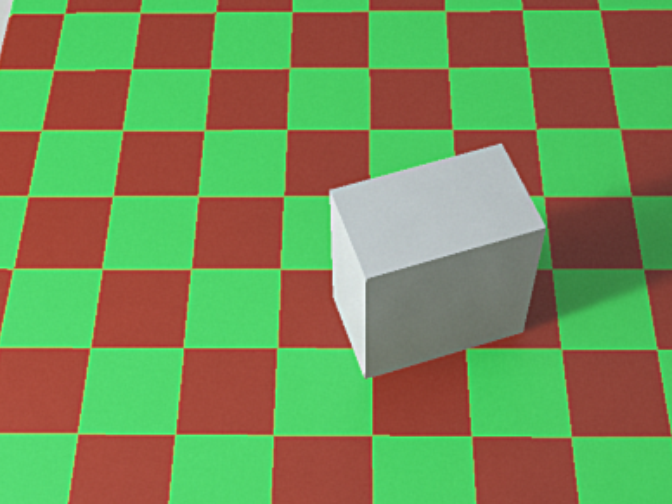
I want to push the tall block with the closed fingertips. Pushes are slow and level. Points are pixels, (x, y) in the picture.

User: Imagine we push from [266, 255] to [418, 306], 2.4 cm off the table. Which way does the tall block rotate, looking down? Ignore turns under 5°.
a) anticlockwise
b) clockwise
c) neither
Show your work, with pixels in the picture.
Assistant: In the picture, it goes mostly right.
The center of mass is at [431, 264]. Projected to the push's height, it's at [430, 275].
The push's line passes below the center of mass.
Pushing right, below the center of mass, turns it counterclockwise.
Answer: a
